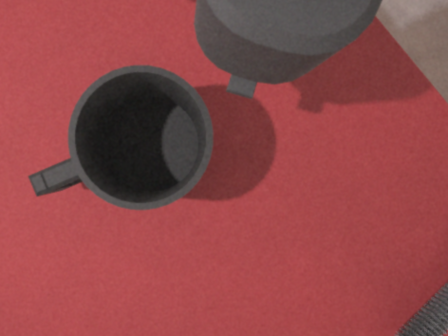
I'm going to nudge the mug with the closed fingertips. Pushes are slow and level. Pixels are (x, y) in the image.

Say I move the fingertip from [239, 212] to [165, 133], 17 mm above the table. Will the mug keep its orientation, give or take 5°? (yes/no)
no
